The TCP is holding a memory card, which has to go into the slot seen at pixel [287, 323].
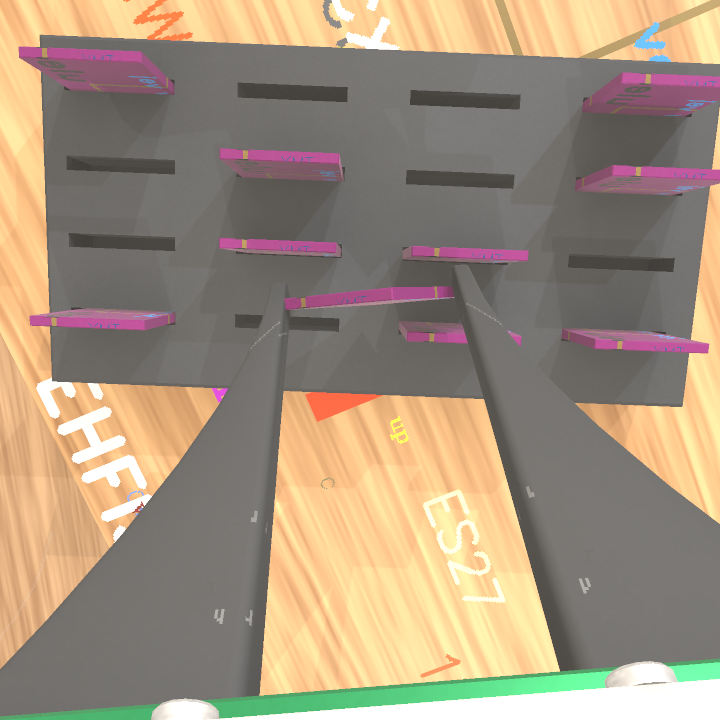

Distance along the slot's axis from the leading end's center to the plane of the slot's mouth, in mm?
Can't tell exactly when looking along the axis: roughly 8 to 23 mm. A look from the side would settle it.
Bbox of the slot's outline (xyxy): [234, 314, 339, 331]
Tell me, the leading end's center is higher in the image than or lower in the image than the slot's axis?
Higher
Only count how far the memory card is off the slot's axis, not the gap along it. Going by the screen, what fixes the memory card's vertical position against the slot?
Bring it lower
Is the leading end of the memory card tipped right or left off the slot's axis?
Right
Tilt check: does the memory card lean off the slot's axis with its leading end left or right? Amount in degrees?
Right, 33.6°
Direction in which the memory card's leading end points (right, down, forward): [0.55, -0.11, 0.83]
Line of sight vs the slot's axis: 8.6°
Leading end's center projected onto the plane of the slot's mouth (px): [414, 294]
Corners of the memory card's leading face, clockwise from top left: [373, 295], [470, 286], [470, 296], [374, 304]
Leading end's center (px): [419, 296]
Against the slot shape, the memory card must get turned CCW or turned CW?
CW
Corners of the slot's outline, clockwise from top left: [235, 314], [339, 318], [338, 331], [234, 327]
